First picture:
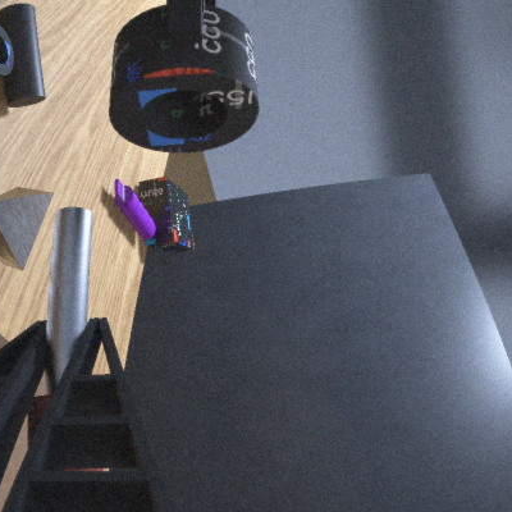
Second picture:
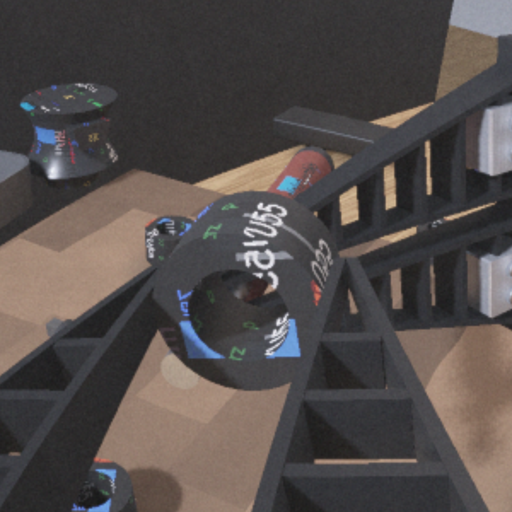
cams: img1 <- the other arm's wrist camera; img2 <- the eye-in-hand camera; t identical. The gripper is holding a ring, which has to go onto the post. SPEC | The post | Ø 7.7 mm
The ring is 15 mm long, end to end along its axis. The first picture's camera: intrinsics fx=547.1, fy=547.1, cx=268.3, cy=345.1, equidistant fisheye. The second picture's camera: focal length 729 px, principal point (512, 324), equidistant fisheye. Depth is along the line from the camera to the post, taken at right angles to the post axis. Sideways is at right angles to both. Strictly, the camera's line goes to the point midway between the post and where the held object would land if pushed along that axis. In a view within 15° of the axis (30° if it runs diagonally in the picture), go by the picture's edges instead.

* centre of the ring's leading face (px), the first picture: (184, 116)
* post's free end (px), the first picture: (74, 215)
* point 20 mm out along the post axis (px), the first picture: (82, 134)
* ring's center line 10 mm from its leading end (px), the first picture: (183, 70)
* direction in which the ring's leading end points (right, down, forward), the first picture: [0.08, 0.98, -0.18]
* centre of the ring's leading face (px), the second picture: (261, 266)
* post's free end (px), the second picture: (179, 371)
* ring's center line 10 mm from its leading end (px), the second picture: (246, 299)
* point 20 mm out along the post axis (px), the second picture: (139, 440)
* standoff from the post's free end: 6.3 mm
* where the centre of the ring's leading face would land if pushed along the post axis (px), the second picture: (272, 248)
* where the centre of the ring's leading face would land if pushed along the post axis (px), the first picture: (183, 146)
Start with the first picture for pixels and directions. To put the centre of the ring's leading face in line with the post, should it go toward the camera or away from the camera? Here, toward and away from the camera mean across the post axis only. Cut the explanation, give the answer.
away
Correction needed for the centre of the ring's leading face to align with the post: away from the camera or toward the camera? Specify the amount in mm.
26.4 mm away
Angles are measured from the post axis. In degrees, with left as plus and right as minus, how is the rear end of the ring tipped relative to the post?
+2°
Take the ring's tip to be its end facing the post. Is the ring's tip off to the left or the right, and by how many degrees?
The right, 2°
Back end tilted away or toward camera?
toward
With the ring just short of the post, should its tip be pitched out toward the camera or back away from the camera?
Out toward the camera
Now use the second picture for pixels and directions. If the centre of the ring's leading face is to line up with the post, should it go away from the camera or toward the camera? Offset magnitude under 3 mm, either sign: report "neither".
away
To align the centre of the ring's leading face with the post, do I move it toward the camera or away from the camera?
away
